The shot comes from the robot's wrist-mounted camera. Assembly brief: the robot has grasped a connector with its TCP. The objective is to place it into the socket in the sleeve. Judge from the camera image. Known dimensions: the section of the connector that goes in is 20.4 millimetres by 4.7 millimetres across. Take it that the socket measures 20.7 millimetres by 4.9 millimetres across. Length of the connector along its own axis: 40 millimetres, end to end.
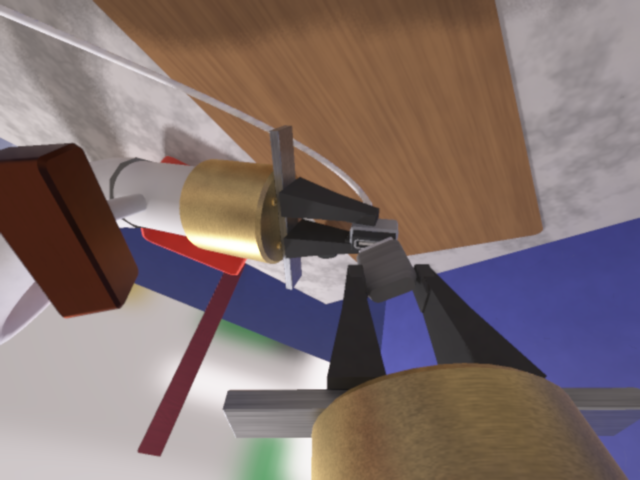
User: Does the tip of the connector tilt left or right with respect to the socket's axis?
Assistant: Left
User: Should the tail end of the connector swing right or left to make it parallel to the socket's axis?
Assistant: Left
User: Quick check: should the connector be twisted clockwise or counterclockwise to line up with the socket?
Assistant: clockwise
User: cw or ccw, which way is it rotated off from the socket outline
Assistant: ccw
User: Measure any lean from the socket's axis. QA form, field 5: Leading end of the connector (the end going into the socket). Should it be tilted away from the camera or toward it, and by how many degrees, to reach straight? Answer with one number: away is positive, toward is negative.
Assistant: -3°
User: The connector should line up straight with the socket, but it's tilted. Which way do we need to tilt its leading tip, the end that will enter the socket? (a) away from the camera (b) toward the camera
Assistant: b
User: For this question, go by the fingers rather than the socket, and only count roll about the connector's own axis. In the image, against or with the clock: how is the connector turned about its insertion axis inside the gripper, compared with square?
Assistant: against the clock
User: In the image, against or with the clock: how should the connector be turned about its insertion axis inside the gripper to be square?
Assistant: with the clock
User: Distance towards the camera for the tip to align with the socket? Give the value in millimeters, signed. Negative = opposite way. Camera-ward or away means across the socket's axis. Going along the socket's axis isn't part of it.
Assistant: -0.8
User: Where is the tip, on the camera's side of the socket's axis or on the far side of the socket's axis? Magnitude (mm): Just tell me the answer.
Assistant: 0.8 mm to the camera's side
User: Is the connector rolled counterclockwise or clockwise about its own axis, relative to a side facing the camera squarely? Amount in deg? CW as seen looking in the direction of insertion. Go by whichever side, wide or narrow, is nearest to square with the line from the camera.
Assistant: 4° counterclockwise
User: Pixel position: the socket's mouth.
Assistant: [372, 245]
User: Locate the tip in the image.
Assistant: [376, 246]
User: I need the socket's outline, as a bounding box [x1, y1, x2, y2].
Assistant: [355, 240, 391, 250]
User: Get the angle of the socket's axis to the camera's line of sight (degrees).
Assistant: 32
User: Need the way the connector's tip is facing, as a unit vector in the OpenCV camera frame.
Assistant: [0.00, -0.47, 0.88]
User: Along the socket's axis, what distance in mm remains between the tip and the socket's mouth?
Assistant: 2.2 mm
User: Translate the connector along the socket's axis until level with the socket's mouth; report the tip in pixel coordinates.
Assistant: [376, 244]
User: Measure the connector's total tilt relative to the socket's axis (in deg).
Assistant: 12
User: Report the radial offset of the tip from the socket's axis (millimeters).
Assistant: 2.1
